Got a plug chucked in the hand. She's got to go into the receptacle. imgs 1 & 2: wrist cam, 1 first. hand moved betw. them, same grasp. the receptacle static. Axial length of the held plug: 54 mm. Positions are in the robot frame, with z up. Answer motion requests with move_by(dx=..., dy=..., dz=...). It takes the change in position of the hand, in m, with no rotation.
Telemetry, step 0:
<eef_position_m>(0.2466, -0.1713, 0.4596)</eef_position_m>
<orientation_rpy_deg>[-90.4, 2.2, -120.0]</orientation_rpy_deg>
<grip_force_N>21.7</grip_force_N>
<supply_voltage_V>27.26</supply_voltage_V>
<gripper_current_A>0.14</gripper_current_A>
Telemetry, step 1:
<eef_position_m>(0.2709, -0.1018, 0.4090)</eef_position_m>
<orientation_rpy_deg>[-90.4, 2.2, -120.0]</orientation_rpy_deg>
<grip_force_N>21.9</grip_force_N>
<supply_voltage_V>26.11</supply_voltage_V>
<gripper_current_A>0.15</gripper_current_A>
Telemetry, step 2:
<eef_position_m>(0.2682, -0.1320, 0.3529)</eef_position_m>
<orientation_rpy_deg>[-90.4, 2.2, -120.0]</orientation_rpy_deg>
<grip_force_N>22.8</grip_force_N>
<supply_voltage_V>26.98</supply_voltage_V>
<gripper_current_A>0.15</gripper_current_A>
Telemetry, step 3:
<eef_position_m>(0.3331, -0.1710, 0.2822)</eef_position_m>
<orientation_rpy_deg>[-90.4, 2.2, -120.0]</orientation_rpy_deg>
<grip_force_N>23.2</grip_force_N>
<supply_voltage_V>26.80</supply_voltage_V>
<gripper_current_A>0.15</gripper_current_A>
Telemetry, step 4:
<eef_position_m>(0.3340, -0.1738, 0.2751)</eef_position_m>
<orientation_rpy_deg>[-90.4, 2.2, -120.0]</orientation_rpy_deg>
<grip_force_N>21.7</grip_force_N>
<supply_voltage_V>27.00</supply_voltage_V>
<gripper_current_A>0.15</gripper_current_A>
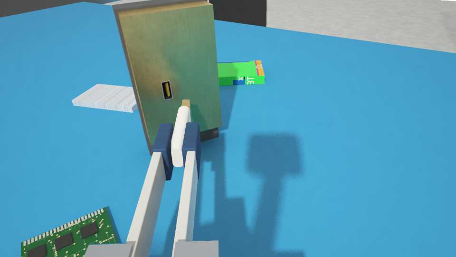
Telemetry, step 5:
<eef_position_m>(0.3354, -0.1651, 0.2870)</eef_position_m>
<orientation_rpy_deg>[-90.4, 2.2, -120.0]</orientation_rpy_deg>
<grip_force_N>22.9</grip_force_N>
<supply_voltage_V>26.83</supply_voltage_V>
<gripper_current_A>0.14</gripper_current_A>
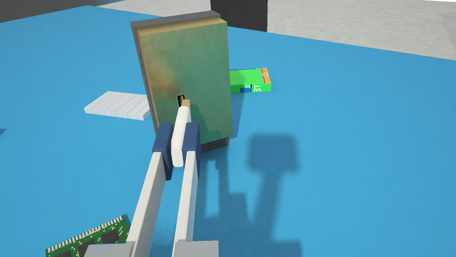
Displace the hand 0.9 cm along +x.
move_by(dx=0.0090, dy=0.0000, dz=0.0000)
